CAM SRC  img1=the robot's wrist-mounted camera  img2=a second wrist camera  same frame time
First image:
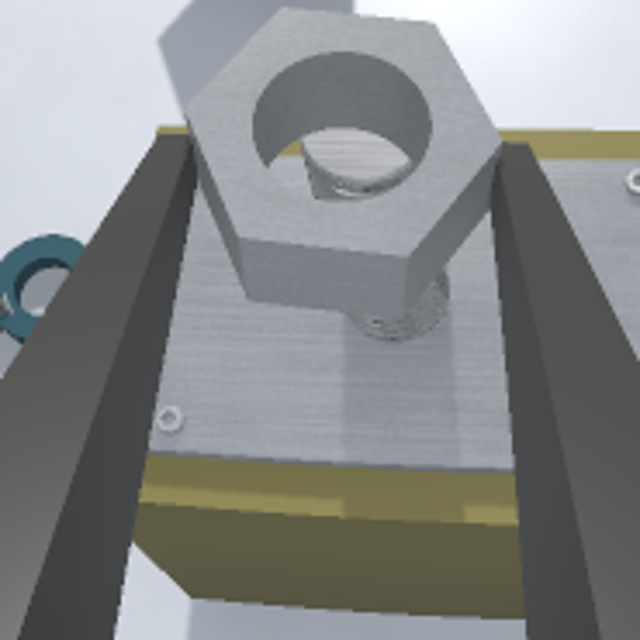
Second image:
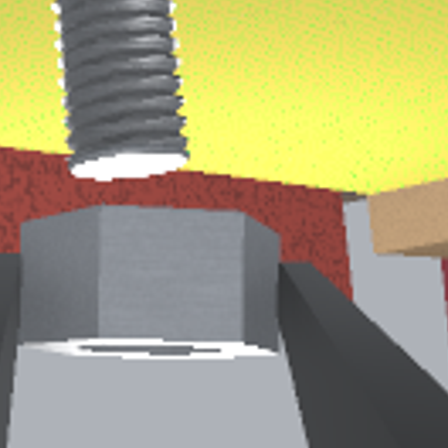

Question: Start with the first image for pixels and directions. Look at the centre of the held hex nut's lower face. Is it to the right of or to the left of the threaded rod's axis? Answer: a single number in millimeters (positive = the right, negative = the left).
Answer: -5.0
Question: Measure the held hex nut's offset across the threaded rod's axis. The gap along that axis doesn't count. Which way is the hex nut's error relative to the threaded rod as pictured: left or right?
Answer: Left
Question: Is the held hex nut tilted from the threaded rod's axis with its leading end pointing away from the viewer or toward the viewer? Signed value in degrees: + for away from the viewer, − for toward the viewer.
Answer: +2
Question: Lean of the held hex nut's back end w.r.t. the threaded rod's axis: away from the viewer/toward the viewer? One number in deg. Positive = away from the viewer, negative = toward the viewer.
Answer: -2
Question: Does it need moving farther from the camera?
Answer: Yes.
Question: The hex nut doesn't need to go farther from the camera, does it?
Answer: Yes, it does.
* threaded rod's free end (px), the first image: [364, 124]
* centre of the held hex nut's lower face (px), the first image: [341, 196]
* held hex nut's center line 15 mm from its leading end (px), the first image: [341, 133]
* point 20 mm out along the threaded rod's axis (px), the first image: [348, 39]
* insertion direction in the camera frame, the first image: [0.15, 0.57, 0.80]
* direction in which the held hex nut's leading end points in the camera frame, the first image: [0.03, 0.56, 0.83]
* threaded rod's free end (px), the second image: [129, 166]
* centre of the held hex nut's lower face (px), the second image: [152, 227]
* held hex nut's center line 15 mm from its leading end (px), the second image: [150, 335]
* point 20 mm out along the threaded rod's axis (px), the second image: [141, 293]
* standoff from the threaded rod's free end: 12.8 mm
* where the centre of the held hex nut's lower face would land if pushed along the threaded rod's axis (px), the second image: [143, 138]
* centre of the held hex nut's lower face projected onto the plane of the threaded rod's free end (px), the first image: [353, 244]
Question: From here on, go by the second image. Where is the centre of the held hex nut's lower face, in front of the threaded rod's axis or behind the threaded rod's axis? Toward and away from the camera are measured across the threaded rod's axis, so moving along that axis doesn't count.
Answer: in front
